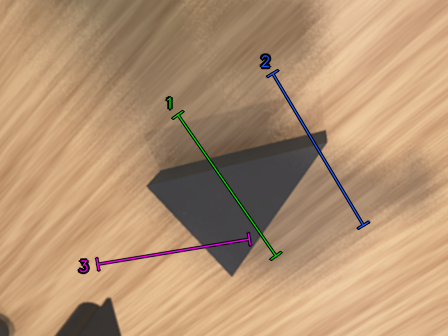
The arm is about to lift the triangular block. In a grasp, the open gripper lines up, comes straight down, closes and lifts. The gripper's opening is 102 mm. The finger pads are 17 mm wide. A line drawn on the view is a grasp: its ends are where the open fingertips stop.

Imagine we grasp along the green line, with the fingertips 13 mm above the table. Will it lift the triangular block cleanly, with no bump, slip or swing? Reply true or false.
true
